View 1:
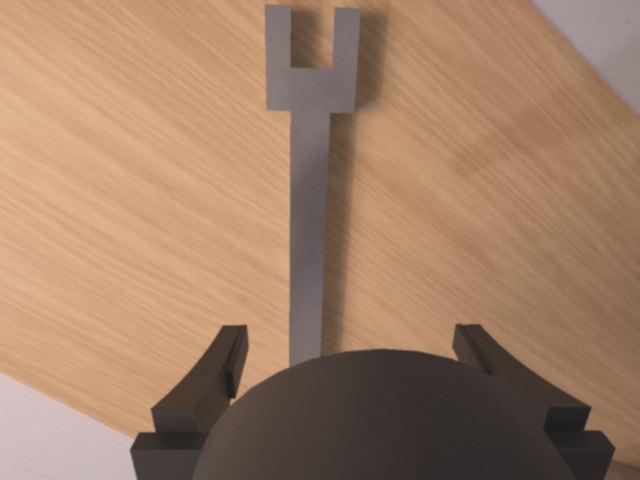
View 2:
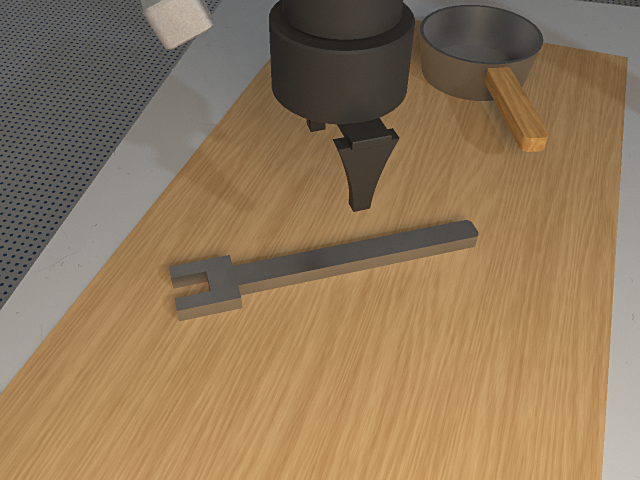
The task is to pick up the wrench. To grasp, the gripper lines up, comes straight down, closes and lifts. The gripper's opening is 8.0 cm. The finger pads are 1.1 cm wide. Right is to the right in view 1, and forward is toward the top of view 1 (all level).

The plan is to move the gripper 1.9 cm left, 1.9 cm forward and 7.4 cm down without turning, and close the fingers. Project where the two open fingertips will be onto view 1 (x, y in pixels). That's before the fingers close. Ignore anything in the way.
(233, 227) and (379, 227)

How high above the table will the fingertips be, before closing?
0.7 cm

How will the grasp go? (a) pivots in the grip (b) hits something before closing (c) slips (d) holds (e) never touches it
d

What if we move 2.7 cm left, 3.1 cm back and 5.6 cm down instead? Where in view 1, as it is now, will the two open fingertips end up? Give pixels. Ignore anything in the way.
(220, 321) and (364, 321)

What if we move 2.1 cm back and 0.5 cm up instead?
(250, 388) and (450, 387)

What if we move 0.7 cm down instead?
(251, 325) and (447, 324)
